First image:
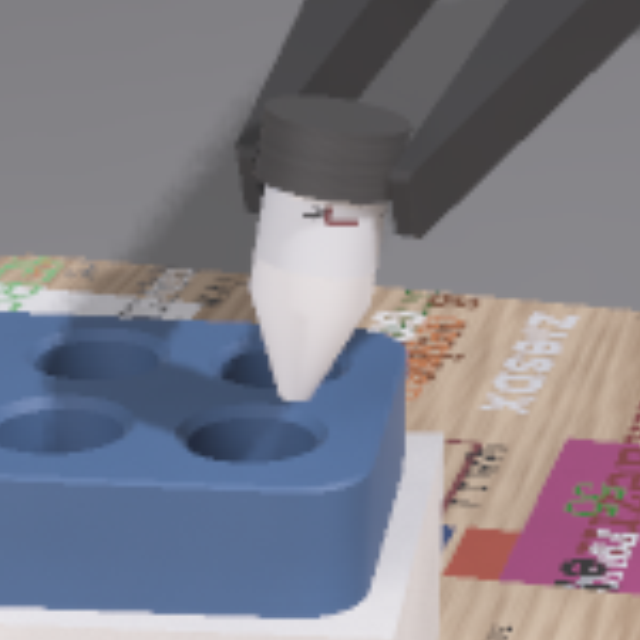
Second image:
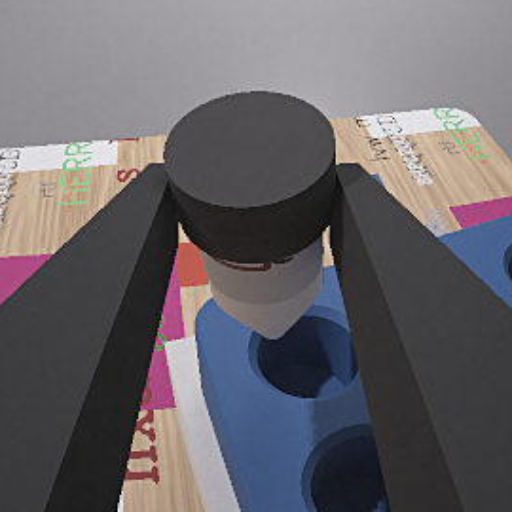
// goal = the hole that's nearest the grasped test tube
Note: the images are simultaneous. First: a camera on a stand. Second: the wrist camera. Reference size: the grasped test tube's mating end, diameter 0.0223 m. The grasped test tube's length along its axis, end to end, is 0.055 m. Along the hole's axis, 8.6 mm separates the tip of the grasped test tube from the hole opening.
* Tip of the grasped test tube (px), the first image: [294, 396]
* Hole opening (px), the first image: [252, 432]
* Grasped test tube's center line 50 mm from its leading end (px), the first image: [334, 139]
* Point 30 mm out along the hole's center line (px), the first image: [253, 282]
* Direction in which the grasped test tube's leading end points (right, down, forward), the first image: [-0.19, 0.96, 0.19]
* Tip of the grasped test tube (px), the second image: [273, 328]
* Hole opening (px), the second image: [309, 350]
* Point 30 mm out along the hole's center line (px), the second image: [318, 261]
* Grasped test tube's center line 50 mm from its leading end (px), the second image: [251, 165]
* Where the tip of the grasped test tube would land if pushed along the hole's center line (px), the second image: [272, 350]
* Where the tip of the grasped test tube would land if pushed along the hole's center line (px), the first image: [293, 439]
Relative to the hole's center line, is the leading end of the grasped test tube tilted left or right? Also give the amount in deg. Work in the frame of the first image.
Left, 8 deg
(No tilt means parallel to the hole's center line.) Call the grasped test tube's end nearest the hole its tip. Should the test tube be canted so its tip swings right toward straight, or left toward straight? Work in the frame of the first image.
Right
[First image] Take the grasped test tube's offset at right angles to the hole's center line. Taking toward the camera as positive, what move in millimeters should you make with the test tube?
-3.6 mm
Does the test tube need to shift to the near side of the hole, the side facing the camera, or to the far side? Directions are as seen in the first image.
far
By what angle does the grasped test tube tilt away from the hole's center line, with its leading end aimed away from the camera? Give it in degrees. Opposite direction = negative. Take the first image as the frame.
-4
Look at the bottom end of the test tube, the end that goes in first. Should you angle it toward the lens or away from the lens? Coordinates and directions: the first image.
away
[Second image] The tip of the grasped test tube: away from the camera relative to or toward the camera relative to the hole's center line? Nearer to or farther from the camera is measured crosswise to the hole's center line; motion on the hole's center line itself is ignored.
Toward
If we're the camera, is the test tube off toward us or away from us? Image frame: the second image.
toward us
